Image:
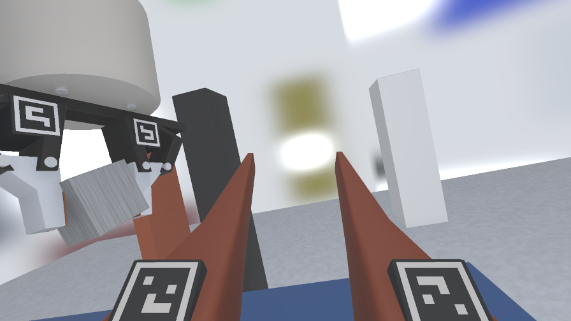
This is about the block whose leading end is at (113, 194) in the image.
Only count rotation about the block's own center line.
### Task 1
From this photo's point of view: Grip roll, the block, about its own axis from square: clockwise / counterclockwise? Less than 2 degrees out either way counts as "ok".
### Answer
Counterclockwise
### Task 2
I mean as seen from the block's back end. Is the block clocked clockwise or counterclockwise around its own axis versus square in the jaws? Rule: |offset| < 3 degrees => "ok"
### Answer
Clockwise
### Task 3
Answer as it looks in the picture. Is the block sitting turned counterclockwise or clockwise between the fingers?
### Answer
Counterclockwise
